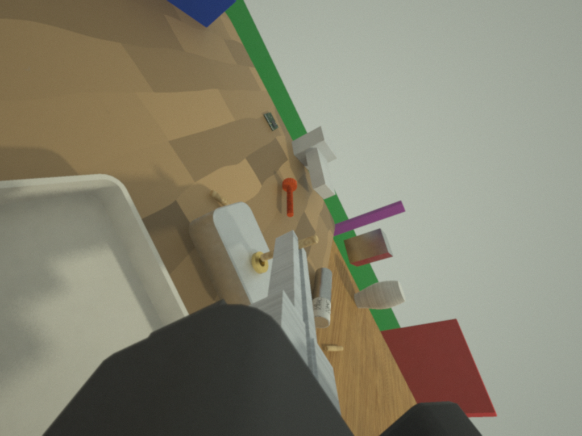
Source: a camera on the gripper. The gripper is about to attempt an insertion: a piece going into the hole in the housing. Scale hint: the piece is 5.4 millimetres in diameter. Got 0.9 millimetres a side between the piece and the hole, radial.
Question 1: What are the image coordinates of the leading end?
[261, 258]

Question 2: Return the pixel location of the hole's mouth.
[262, 261]

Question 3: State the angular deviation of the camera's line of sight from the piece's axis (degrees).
57 deg

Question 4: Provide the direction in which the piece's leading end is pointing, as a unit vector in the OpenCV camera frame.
[-0.84, 0.35, 0.41]

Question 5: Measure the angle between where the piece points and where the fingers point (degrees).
74 deg

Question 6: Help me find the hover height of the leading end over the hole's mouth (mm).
2 mm

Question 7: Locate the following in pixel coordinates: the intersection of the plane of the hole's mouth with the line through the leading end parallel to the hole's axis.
[259, 258]

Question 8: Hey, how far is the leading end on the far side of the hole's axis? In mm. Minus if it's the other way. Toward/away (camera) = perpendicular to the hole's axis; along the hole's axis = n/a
-2

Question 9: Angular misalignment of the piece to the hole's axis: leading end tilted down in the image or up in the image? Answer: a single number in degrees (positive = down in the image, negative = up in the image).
0

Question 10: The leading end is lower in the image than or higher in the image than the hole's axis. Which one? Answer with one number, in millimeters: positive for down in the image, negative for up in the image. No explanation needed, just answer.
-3

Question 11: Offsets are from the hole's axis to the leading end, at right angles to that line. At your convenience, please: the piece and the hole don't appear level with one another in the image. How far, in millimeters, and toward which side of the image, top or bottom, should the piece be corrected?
Toward the bottom, 3 mm
